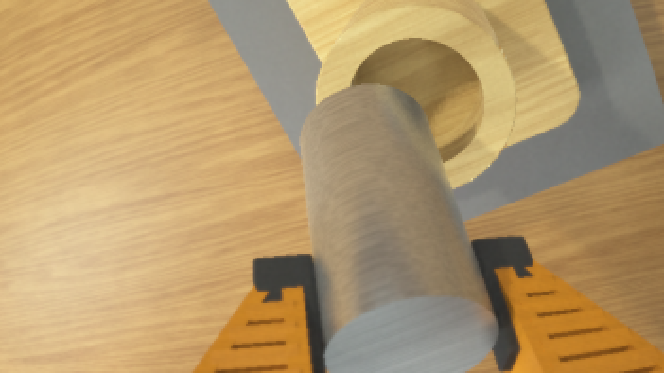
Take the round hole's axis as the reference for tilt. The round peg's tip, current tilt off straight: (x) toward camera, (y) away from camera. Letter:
x
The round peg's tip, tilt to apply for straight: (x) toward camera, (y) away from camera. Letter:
y
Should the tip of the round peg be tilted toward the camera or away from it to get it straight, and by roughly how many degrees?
Away from the camera, 15.1°
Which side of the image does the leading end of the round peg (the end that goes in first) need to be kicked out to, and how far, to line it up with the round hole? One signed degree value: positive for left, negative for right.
-16.0°
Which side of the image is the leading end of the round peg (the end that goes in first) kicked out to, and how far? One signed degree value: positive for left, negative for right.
16.0°
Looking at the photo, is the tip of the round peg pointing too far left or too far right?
It's pointing too far left.
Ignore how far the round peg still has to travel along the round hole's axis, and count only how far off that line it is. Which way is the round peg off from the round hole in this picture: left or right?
left
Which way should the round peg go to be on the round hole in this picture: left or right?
right
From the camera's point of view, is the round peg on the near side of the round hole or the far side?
The far side.
